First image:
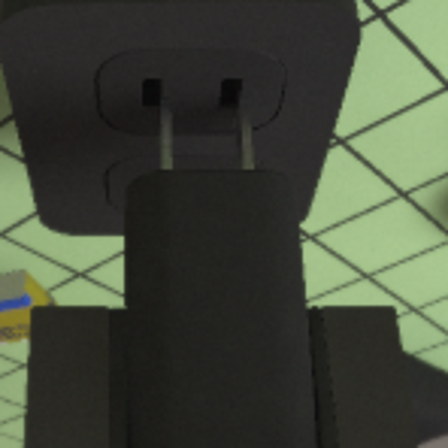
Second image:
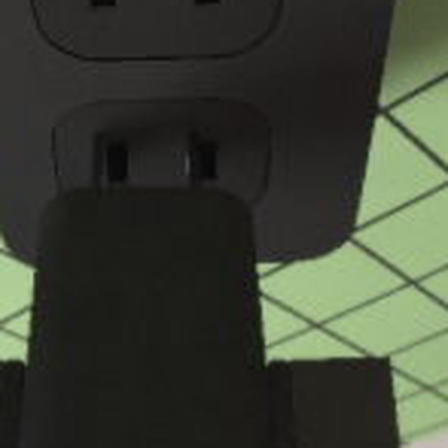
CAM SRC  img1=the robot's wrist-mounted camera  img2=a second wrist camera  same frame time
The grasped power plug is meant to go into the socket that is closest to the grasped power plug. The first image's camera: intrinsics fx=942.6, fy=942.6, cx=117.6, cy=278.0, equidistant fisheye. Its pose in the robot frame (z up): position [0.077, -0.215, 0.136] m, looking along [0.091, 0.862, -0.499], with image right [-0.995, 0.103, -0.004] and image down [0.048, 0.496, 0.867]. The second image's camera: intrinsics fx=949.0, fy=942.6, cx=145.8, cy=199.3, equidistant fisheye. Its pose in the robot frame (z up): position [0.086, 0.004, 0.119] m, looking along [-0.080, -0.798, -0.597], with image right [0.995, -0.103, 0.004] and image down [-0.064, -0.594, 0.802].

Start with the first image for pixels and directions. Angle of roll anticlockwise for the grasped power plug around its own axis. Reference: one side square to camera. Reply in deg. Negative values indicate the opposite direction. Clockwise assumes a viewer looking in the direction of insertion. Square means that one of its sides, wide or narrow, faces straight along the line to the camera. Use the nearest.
-6
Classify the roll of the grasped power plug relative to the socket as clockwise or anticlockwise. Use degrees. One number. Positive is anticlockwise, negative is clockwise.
-2
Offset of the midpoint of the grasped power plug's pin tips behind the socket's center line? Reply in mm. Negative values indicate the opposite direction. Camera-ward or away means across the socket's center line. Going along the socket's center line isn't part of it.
3.7
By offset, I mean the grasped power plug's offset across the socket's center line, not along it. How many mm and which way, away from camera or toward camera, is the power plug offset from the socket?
3.7 mm away from the camera.
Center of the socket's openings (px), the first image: (190, 94)
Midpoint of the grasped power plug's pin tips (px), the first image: (202, 107)
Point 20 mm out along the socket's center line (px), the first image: (195, 203)
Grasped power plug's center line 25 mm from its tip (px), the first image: (209, 244)
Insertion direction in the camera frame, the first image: [0.00, -0.92, 0.40]
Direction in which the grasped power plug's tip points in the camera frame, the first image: [0.00, -0.92, 0.40]
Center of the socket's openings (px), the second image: (162, 163)
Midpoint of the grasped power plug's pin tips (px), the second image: (146, 146)
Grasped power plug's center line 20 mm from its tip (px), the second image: (146, 258)
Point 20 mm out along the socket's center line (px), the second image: (164, 275)
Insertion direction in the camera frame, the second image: [0.00, -0.73, 0.68]
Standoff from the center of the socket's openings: 0.1 mm
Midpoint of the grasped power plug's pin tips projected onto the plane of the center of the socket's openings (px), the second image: (146, 146)
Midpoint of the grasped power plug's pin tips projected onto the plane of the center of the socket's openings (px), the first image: (202, 106)
